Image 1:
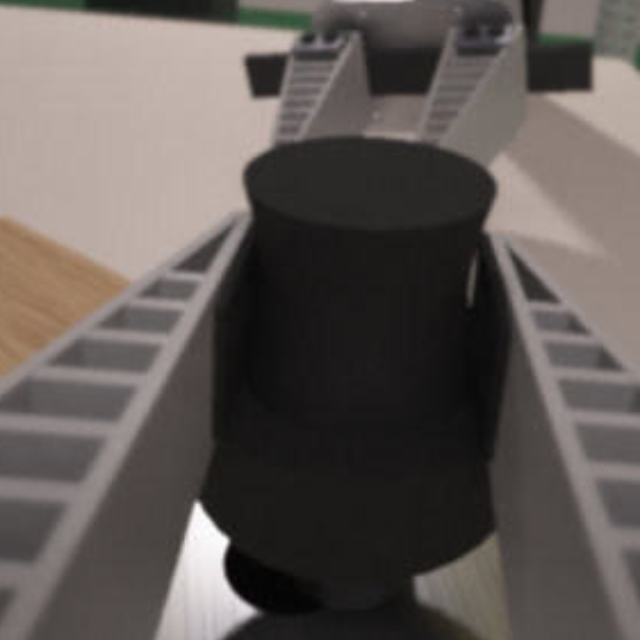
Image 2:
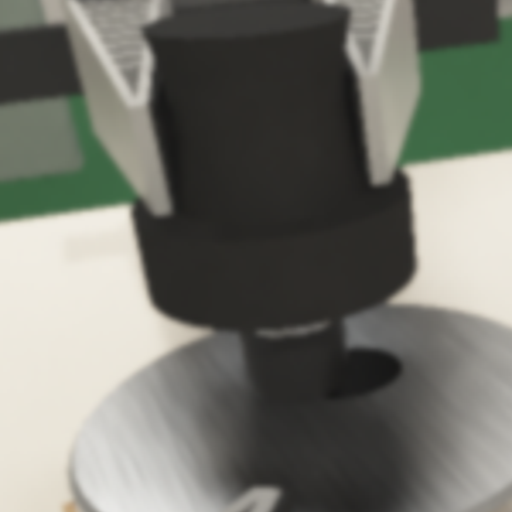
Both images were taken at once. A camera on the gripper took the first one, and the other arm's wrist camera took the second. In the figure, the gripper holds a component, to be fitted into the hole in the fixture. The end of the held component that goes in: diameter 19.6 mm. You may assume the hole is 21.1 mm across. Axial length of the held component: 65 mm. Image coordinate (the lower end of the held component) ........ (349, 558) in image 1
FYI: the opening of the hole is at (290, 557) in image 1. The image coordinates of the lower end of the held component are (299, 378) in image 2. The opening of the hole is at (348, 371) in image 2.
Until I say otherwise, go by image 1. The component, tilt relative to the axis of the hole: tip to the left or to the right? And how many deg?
2° right

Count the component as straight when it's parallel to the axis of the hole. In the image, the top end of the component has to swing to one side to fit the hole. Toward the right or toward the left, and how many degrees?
Toward the right, 2°
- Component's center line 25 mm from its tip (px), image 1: (356, 426)
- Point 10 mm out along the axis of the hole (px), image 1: (293, 506)
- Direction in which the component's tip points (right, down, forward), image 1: [-0.06, 0.94, 0.33]
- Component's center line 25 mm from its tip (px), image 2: (281, 253)
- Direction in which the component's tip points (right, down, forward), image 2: [0.06, 0.87, 0.50]
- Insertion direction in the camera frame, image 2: [0.09, 0.86, 0.50]
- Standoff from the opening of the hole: 0 mm
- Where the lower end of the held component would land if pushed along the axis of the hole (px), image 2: (300, 380)
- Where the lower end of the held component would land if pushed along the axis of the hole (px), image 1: (349, 560)
